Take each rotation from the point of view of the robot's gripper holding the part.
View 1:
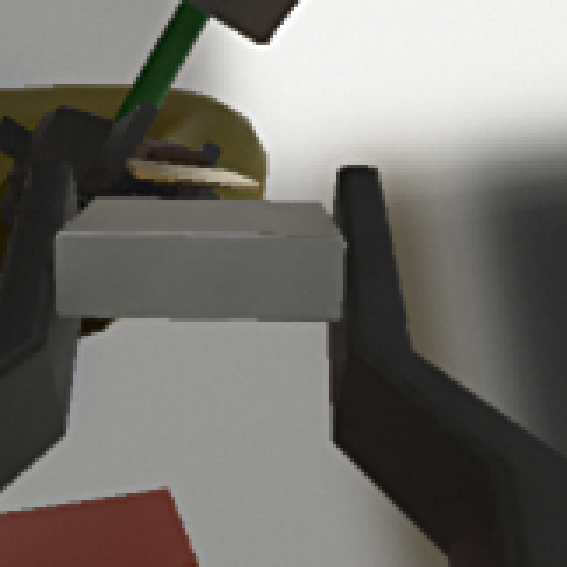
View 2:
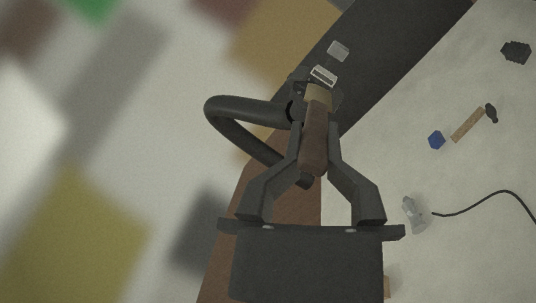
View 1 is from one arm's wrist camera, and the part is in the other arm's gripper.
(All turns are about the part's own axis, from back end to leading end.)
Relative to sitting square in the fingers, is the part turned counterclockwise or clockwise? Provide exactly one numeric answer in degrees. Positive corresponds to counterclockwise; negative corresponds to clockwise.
-25

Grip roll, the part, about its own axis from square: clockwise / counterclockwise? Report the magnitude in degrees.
25° clockwise
